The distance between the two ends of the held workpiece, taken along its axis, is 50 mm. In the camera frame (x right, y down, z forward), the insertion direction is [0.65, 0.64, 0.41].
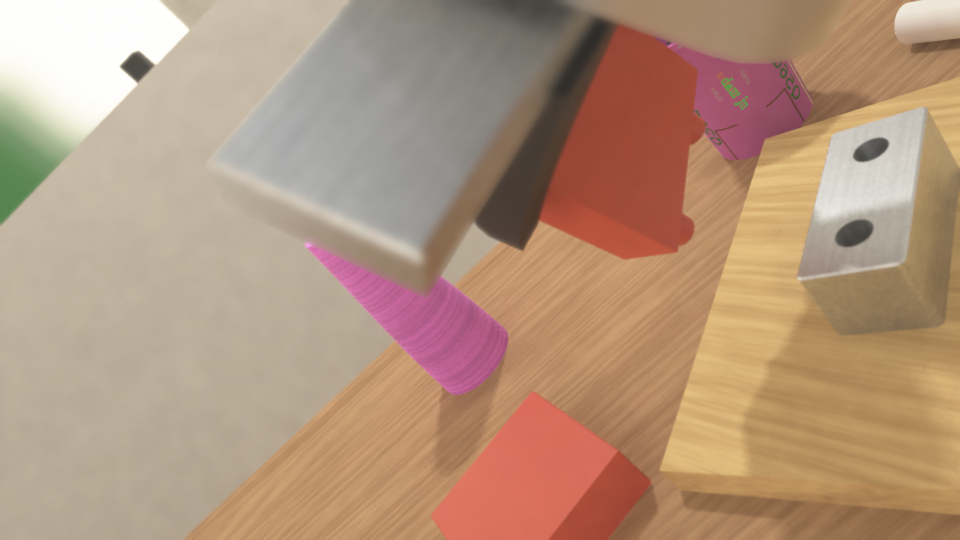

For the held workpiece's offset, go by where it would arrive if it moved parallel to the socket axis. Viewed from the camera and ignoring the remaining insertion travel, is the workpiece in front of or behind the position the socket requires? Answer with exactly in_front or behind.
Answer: behind
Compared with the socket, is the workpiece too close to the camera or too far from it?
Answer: Too far
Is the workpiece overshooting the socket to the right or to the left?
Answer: left
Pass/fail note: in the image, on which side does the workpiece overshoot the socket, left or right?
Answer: Left
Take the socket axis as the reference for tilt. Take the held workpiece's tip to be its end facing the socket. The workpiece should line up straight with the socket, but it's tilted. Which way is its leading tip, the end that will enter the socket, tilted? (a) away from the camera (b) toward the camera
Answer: a
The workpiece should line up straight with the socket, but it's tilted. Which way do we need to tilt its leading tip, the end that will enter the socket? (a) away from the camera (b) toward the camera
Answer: b
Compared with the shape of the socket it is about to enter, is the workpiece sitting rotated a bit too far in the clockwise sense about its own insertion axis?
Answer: Yes
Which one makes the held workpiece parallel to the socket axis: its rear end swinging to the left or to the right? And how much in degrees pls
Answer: 12° right
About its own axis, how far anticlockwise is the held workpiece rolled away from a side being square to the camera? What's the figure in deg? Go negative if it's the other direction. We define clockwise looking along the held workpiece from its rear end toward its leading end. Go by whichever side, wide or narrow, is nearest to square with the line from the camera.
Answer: 35
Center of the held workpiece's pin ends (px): (688, 181)
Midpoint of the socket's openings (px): (862, 189)
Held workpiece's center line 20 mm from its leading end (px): (625, 143)
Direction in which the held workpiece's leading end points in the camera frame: [0.77, 0.29, 0.57]
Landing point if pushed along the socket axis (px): (725, 229)
